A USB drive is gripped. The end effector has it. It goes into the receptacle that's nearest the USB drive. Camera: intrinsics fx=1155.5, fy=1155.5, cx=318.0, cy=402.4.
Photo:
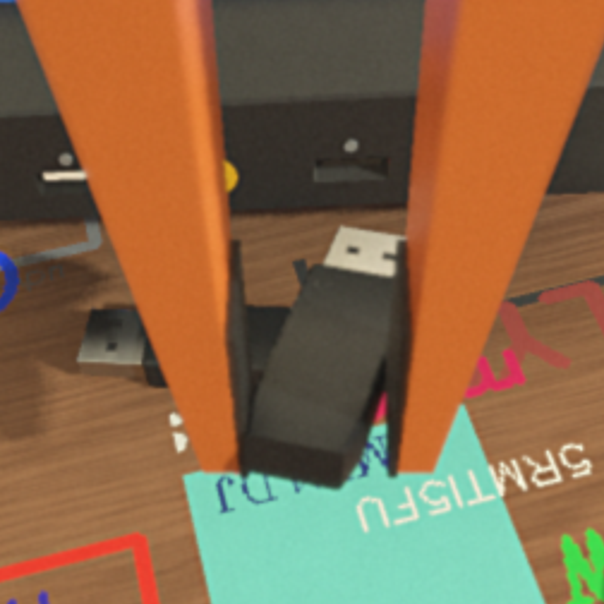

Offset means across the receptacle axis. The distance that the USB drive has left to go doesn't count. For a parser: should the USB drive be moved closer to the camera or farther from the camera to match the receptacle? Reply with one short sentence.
It should be moved farther from the camera.
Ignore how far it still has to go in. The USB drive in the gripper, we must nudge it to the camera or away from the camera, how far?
Away from the camera, 6.0 mm.
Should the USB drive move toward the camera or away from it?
away
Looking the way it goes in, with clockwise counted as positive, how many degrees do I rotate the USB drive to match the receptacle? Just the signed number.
-4
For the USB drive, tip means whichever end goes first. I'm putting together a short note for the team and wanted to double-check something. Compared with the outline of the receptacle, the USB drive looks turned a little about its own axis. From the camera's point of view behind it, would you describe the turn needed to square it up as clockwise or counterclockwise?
Counterclockwise
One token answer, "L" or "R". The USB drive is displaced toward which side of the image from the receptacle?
R
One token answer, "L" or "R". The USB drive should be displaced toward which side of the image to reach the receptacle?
L
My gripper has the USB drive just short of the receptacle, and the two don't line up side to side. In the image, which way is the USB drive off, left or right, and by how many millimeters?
Right, 3.7 mm
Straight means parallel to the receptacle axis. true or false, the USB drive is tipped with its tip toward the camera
false
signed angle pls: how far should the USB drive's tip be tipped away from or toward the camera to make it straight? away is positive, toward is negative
-14°
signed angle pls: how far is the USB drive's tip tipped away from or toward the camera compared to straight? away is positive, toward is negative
+14°
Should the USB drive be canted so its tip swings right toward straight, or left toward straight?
Left
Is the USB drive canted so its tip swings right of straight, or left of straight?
Right
